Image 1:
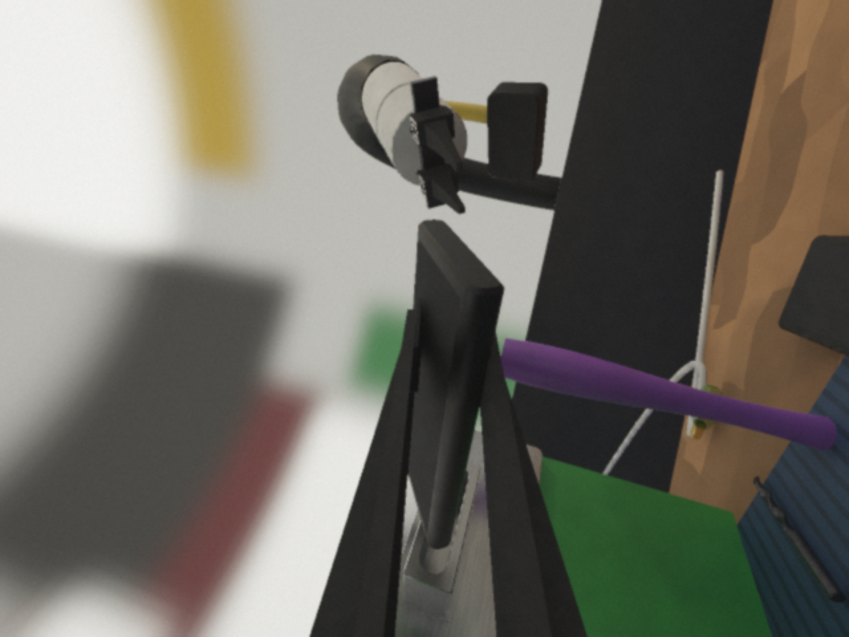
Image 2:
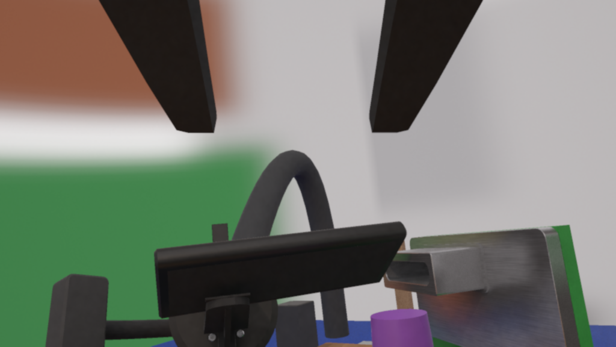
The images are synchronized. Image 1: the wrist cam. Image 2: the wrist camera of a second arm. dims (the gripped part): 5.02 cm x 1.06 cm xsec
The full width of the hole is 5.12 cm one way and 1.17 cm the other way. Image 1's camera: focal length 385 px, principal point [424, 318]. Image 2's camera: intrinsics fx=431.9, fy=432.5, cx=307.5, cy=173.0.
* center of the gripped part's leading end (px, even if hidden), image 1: [424, 495]
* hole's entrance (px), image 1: [446, 513]
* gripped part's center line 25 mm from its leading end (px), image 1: [429, 461]
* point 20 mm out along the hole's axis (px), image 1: [449, 491]
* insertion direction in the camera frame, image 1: [-0.04, 0.80, 0.60]
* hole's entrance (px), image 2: [404, 272]
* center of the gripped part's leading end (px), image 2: [390, 253]
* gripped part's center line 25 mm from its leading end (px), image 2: [349, 259]
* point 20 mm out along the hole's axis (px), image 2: [372, 276]
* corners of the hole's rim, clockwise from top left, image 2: [384, 260], [426, 262], [430, 285], [386, 280]
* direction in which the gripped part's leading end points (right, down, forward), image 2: [0.94, -0.06, 0.33]
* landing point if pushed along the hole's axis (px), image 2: [403, 251]
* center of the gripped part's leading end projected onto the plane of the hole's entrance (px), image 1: [424, 504]

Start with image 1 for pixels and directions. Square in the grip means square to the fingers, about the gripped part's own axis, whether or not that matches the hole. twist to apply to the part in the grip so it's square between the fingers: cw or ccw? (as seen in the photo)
cw

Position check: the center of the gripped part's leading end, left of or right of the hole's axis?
left

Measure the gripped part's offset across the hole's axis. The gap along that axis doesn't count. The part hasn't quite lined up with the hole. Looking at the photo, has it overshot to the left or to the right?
It has overshot to the left.

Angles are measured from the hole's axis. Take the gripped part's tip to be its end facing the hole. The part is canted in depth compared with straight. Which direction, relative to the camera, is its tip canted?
Toward the camera

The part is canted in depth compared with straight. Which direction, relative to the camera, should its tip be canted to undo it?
Away from the camera

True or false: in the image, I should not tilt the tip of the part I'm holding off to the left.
True

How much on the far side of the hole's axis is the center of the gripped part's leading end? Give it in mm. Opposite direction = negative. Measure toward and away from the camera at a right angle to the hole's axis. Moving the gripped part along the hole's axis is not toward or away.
+3.2

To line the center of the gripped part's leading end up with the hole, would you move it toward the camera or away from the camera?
toward

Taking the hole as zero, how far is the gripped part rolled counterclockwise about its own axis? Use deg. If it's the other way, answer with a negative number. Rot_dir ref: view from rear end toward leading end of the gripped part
+34

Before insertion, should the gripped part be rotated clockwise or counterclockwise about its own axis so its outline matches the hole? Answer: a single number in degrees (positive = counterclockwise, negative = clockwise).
-34

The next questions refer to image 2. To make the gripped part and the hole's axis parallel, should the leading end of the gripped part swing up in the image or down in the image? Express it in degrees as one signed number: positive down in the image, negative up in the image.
+1
